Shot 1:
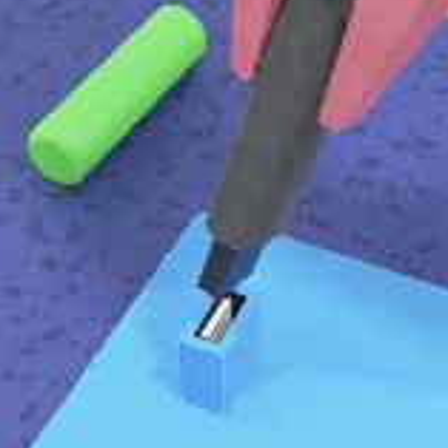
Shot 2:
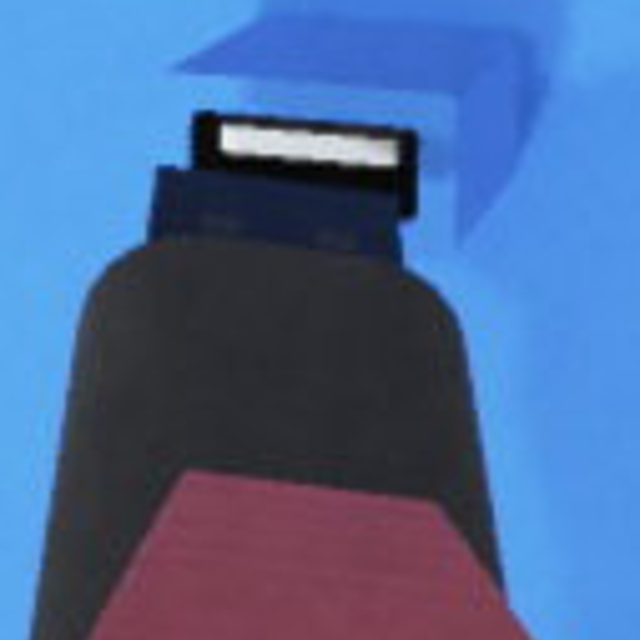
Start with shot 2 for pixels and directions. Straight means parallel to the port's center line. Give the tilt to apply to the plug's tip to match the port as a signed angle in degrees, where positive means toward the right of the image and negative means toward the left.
+16.0°
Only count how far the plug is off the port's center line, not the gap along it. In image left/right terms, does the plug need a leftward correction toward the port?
Yes
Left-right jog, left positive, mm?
0.8 mm
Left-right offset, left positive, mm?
-0.8 mm
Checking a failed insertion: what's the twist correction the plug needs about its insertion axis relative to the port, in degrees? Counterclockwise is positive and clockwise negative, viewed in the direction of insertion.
9.1°
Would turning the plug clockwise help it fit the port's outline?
No.
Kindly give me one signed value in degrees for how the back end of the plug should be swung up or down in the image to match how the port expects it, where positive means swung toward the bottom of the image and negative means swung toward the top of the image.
-12.5°
